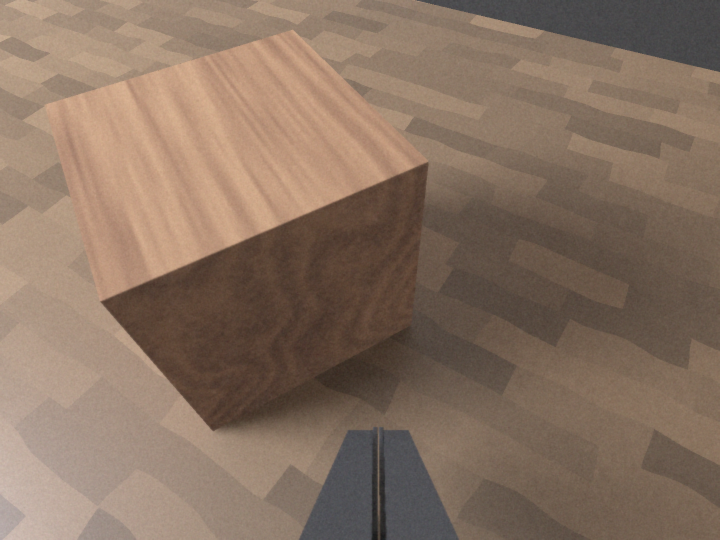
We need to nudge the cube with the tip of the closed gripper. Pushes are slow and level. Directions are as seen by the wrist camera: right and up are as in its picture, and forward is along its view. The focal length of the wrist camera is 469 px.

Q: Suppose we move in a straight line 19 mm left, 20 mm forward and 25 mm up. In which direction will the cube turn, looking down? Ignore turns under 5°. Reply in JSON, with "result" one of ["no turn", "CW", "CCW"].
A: {"result": "no turn"}
